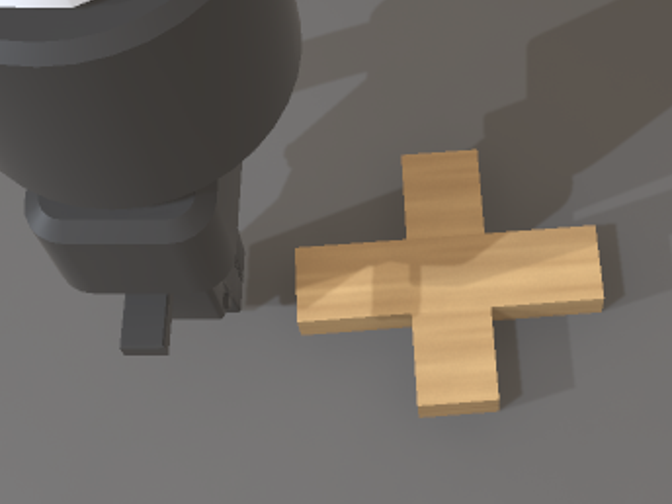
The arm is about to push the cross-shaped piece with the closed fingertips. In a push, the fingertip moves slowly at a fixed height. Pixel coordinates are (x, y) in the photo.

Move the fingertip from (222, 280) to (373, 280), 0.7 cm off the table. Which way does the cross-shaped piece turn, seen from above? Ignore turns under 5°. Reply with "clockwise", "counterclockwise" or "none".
none
